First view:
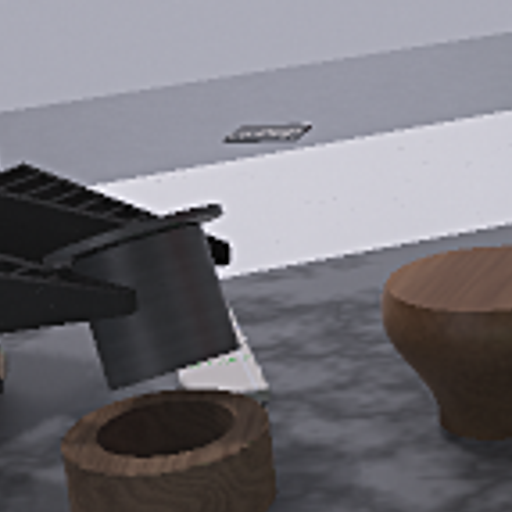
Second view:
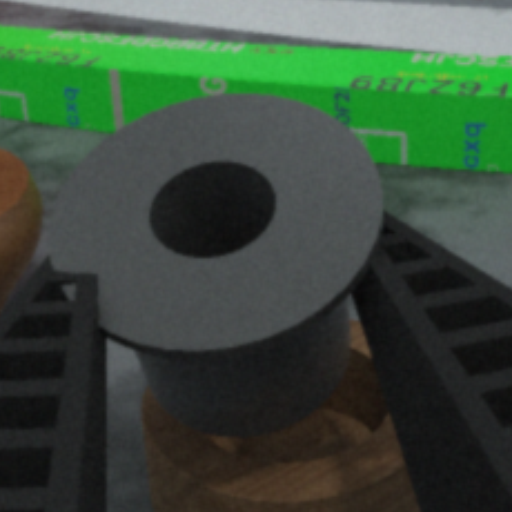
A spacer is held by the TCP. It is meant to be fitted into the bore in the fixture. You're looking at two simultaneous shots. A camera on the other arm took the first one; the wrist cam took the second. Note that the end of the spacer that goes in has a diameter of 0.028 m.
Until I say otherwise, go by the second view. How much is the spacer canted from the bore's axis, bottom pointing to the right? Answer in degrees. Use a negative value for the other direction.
5

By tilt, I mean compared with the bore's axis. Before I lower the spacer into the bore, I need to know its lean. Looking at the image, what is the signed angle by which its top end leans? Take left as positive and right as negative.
5°

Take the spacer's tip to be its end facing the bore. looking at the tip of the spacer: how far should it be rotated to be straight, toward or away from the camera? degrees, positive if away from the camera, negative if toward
-21°

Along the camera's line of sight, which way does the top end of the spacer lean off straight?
Toward the camera

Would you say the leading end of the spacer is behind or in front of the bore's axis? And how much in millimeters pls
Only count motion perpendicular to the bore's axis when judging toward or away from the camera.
In front, 1.3 mm
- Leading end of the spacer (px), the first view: (175, 369)
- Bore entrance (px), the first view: (165, 427)
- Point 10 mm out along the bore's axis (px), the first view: (159, 381)
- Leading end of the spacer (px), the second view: (246, 346)
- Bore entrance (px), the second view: (291, 395)
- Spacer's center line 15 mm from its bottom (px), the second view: (231, 283)
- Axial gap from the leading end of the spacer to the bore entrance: 10.2 mm
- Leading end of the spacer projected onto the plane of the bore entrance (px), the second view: (248, 403)
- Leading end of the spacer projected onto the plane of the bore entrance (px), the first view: (181, 415)

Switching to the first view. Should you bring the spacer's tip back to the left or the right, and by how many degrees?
The left, 10°

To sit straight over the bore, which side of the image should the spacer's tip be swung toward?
Left
